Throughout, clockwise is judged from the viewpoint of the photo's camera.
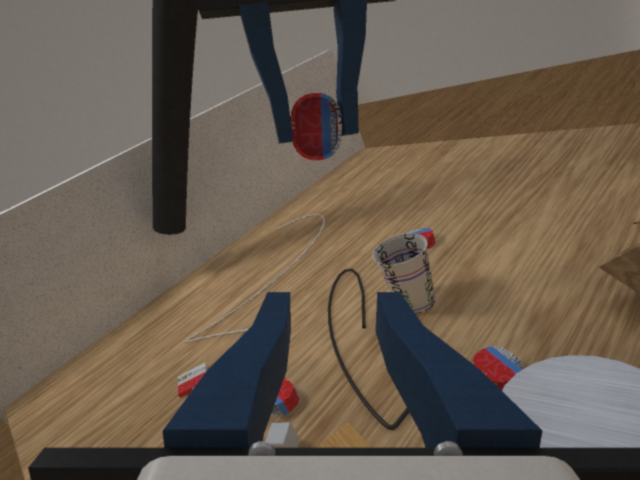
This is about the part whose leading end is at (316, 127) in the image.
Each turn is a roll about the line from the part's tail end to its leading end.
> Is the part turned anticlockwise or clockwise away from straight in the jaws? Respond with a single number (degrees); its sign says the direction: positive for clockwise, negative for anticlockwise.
+4

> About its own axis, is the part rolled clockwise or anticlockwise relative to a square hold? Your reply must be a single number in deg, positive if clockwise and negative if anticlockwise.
+4
